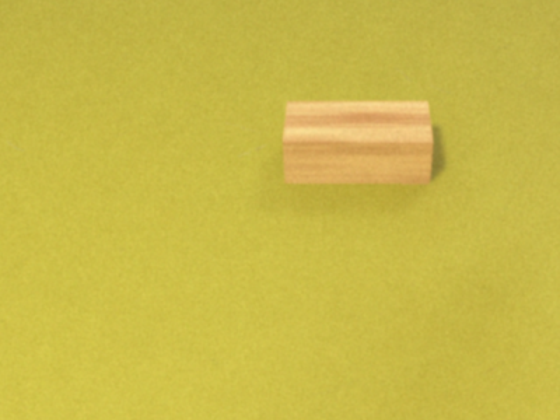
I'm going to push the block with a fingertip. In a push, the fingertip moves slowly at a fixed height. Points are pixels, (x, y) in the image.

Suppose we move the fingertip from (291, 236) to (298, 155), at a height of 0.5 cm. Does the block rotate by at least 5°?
Yes.
